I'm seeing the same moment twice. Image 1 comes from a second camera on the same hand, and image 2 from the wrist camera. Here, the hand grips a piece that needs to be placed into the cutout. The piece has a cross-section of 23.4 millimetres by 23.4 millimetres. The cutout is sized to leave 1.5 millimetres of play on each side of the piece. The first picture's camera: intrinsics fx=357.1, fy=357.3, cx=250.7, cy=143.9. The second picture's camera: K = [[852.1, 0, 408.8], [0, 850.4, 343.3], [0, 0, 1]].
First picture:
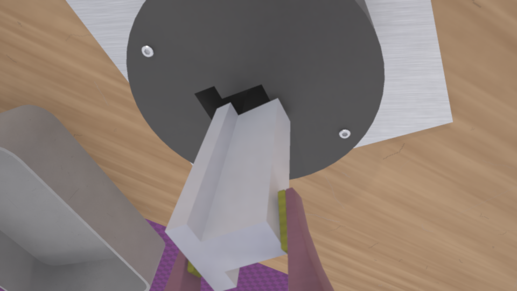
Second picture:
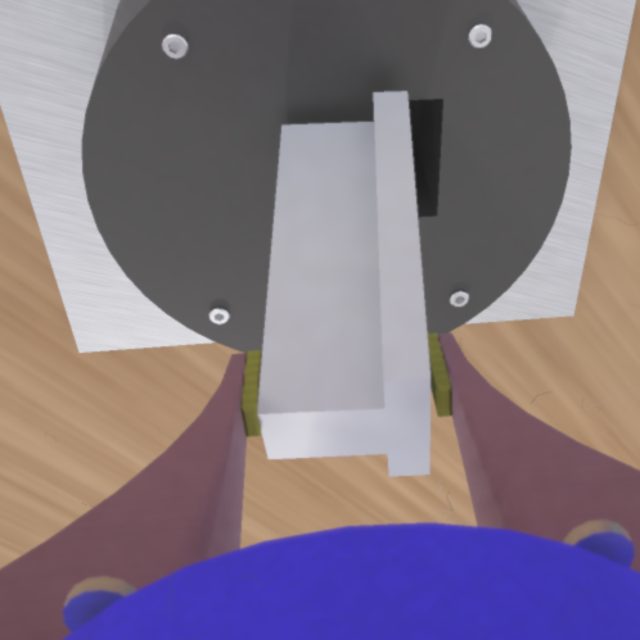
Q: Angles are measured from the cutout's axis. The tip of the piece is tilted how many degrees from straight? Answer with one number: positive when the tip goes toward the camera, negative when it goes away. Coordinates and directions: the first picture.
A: -9°
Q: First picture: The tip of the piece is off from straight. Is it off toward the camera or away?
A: away
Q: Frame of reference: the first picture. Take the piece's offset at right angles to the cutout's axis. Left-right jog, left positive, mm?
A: 8.0 mm
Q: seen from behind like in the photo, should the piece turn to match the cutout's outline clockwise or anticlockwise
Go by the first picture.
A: clockwise
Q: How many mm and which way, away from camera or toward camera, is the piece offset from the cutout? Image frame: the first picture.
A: 1.2 mm away from the camera.
